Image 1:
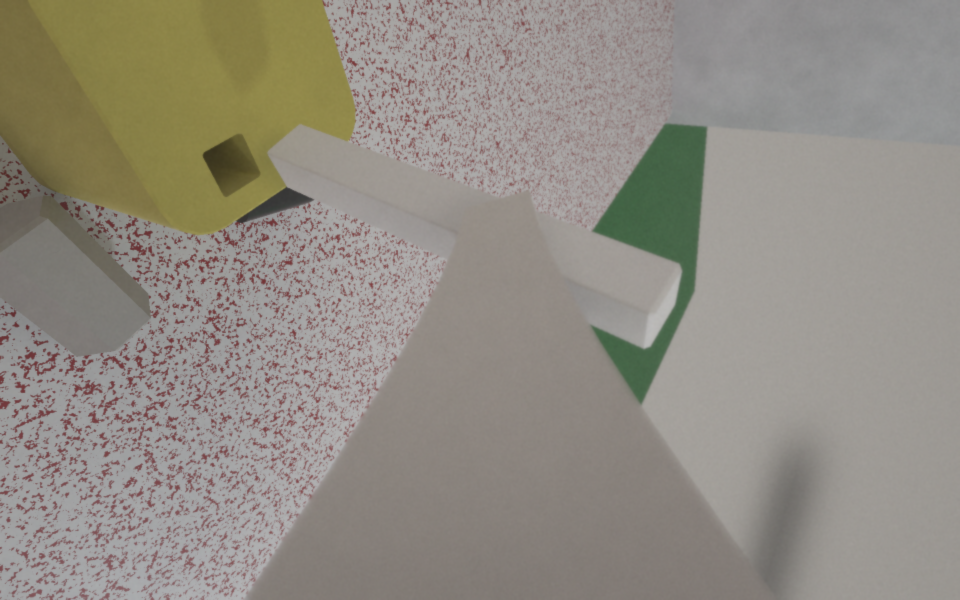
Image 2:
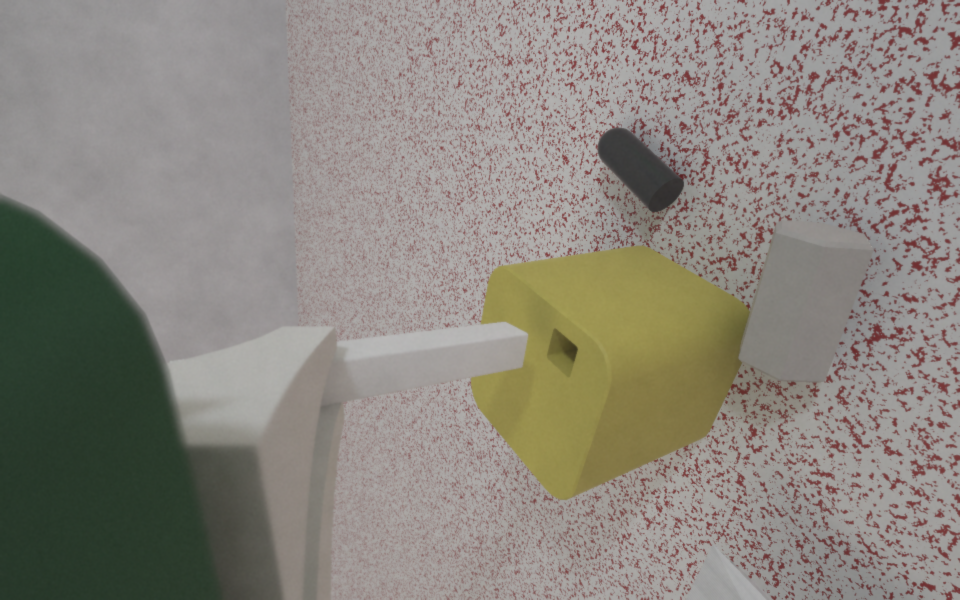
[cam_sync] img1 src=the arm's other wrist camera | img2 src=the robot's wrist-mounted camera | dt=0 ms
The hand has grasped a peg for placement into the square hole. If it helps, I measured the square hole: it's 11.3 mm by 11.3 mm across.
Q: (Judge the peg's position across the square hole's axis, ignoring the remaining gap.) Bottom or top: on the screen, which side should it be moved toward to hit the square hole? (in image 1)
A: bottom
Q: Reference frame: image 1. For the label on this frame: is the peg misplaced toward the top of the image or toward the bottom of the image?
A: Top
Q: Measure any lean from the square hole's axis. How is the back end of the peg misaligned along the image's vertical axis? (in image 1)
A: Tilted down
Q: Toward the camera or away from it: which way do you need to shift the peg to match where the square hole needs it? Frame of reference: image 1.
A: Toward
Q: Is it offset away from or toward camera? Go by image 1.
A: Away
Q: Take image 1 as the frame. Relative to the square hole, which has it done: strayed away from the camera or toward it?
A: away
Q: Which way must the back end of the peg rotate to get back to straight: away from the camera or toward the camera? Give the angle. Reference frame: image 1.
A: Toward the camera, 1.6°
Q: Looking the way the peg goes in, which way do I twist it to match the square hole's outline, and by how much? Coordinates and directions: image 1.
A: Clockwise, 11.4°
